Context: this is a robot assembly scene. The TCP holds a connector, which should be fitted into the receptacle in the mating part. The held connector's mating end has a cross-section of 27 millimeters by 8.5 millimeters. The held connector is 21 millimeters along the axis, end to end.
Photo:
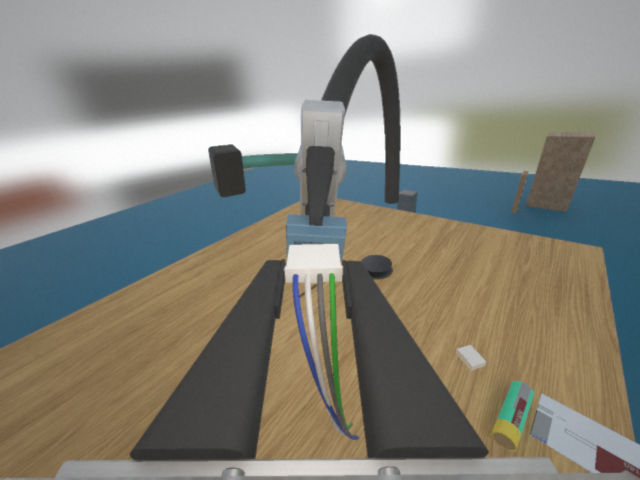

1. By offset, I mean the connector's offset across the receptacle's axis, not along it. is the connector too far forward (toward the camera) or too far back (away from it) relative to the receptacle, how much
too far forward, 13.6 mm
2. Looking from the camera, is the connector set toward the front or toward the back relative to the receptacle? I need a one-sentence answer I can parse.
It is set toward the front.
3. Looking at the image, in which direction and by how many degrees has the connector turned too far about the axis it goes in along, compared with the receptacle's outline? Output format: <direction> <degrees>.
counterclockwise 4
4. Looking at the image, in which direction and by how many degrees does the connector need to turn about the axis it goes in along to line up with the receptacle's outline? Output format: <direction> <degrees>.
clockwise 4
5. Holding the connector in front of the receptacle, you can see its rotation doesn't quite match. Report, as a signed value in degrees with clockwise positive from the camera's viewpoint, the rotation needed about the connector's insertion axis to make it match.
+4 degrees
